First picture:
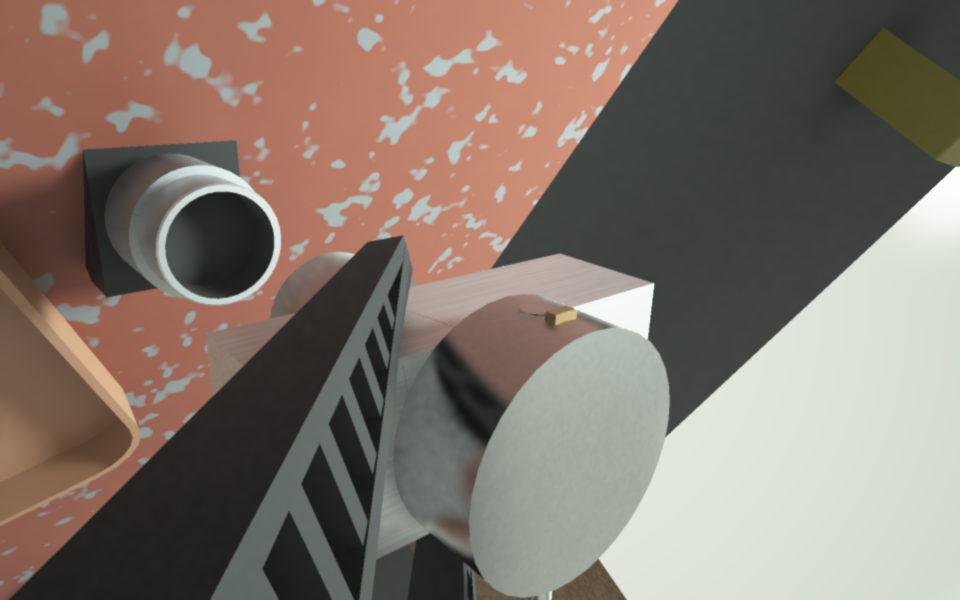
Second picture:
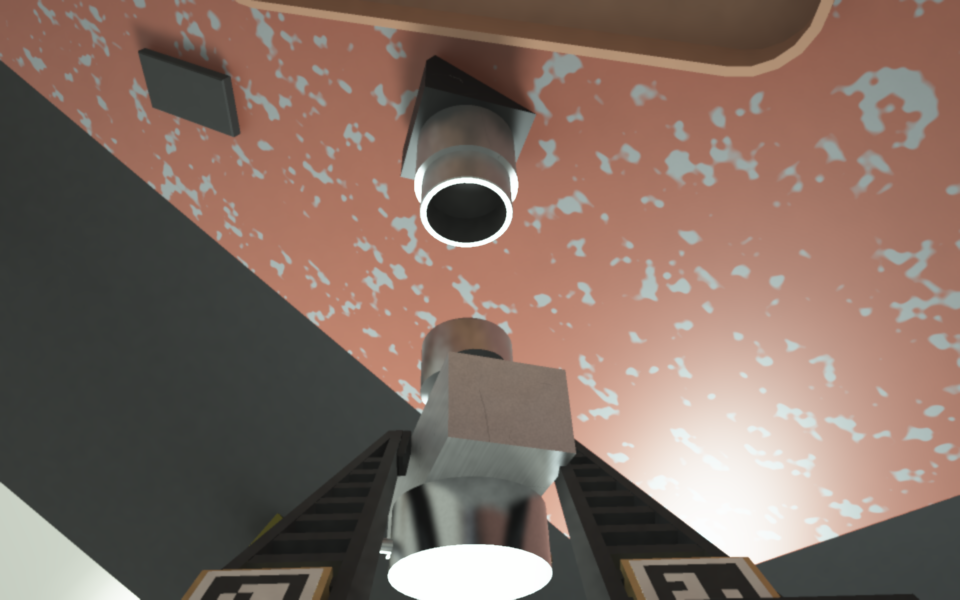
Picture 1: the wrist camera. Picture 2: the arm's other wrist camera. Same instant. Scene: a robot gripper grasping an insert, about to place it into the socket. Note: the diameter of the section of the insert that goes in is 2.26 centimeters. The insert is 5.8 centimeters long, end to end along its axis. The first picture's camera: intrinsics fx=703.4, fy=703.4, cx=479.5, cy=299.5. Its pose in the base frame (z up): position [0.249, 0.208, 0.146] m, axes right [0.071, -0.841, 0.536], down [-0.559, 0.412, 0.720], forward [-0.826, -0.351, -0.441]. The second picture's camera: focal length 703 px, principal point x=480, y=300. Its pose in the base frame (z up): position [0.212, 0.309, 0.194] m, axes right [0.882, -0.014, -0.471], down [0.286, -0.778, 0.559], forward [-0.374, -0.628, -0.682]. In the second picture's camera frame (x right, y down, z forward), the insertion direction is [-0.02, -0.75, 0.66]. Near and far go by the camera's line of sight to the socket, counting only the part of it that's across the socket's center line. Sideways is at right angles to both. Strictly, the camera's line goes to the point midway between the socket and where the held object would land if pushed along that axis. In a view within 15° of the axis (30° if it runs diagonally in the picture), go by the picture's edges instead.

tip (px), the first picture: x=329, y=314
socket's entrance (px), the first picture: x=222, y=246
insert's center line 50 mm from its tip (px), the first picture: x=532, y=436
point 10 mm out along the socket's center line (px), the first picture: x=240, y=256
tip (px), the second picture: x=466, y=344
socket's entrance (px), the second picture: x=466, y=214
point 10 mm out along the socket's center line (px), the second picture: x=466, y=237
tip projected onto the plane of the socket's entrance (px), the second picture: x=465, y=212
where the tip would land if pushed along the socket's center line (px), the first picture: x=219, y=248

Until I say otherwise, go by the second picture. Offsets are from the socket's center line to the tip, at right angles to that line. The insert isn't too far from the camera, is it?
No, it isn't.

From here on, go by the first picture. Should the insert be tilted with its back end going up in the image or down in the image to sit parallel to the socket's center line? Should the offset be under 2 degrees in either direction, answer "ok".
ok
